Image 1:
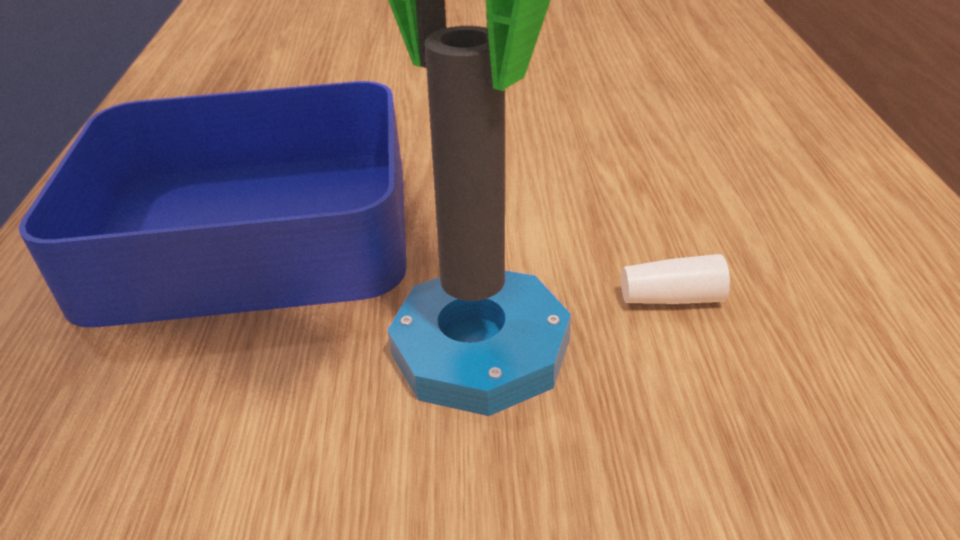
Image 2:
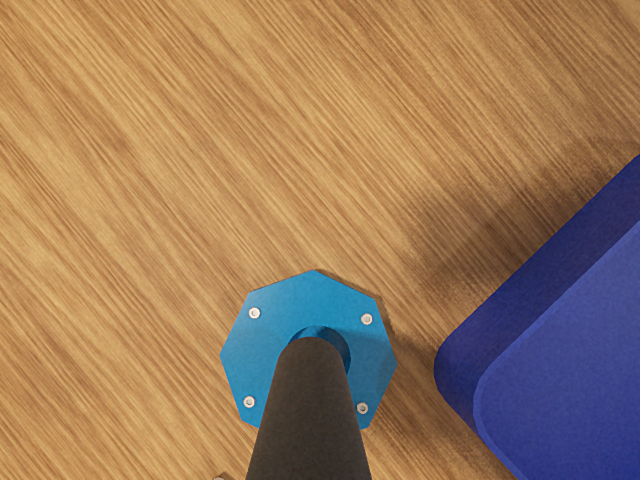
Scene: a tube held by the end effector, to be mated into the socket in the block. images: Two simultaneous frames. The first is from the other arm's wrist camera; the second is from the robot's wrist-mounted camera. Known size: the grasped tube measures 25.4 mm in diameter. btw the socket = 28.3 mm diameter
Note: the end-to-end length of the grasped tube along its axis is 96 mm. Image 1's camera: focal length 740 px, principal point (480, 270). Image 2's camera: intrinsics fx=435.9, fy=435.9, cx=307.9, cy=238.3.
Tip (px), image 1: (472, 280)
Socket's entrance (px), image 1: (471, 318)
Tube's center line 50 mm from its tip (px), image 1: (469, 167)
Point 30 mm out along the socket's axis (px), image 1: (467, 261)
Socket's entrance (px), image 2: (317, 358)
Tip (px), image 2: (309, 370)
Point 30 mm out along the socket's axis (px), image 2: (319, 379)
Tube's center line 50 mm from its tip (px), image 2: (309, 431)
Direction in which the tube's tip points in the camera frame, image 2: [0.01, -0.01, 1.00]
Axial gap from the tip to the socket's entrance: 23.2 mm
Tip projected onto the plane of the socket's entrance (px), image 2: (309, 355)
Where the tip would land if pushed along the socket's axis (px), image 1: (475, 323)
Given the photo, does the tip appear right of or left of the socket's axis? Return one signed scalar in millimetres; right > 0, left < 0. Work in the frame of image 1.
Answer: 1.7
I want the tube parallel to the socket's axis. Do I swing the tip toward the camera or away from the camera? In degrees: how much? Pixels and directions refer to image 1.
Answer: Away, 1°
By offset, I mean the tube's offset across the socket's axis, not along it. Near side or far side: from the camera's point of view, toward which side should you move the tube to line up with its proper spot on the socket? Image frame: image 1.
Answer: Far side
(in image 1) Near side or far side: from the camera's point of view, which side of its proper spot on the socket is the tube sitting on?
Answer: Near side
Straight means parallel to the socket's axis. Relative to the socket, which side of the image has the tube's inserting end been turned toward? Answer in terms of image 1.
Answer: Left
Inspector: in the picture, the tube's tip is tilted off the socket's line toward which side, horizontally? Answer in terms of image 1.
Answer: Left
